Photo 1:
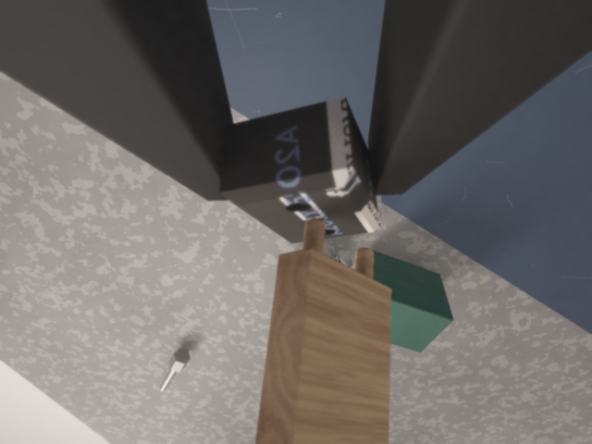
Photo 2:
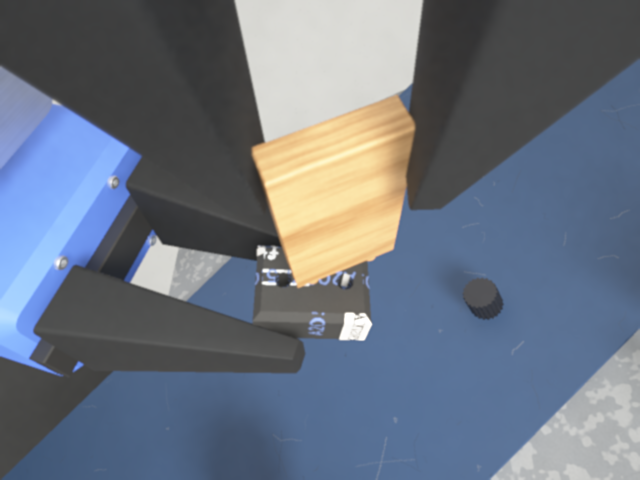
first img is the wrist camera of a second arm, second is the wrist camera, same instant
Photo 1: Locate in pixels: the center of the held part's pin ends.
(341, 236)
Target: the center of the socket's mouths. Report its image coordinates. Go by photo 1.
(313, 220)
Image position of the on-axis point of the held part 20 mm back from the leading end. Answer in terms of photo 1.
(336, 319)
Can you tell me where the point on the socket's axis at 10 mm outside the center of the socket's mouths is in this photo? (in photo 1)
(316, 263)
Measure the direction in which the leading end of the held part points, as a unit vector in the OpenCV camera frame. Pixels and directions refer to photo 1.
[0.10, -0.91, 0.40]
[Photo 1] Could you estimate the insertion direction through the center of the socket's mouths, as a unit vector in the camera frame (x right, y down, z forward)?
[-0.05, -0.95, 0.31]
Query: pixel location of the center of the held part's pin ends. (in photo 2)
(340, 266)
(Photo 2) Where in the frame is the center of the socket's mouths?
(314, 280)
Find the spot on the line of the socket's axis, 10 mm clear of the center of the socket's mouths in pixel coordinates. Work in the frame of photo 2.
(316, 266)
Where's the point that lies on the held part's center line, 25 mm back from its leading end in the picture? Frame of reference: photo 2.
(339, 234)
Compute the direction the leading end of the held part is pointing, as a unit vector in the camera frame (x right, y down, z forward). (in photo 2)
[0.06, 0.41, 0.91]
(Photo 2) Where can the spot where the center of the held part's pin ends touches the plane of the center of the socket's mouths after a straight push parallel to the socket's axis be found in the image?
(340, 269)
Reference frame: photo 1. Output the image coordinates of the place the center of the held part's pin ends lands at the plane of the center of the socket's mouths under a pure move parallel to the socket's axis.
(341, 227)
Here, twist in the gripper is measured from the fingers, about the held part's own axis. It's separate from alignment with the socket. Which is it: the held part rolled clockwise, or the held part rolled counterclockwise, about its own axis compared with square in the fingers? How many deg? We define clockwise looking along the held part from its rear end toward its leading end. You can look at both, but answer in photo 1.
22° counterclockwise
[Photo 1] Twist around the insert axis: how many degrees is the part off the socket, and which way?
22°, counterclockwise
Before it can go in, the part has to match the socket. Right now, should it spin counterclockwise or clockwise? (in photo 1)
clockwise
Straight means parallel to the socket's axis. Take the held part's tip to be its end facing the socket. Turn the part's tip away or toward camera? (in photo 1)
toward
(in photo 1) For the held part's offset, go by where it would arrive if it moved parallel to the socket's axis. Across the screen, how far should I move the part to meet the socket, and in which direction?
6.4 mm to the left
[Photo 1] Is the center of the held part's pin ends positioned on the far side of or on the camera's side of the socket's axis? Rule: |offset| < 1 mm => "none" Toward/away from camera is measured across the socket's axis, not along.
Far side
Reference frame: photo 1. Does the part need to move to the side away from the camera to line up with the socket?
No
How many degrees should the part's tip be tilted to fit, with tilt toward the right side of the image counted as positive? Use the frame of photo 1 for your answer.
-8°
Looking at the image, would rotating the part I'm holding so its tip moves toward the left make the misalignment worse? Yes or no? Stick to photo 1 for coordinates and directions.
No
